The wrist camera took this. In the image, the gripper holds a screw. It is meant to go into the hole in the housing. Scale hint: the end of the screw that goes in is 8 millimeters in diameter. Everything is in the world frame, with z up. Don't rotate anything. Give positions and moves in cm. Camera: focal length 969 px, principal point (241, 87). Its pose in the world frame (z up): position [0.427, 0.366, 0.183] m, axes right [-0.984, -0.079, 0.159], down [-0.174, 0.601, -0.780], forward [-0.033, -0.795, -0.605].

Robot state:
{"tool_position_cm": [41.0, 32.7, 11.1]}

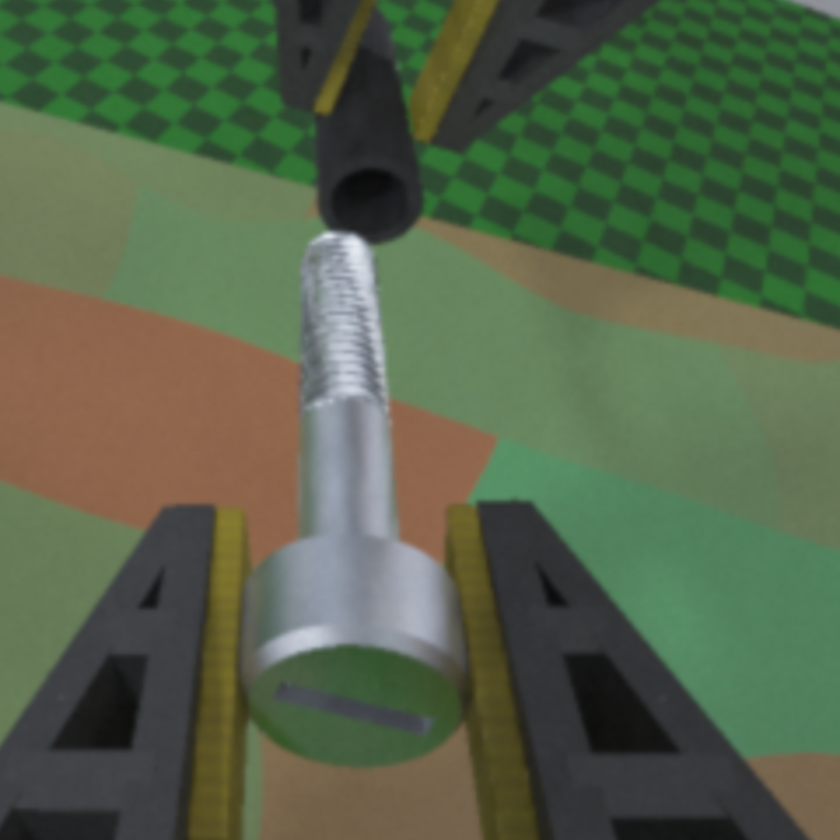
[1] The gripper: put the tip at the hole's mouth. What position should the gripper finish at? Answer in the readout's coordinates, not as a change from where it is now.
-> [40.6, 31.6, 11.0]
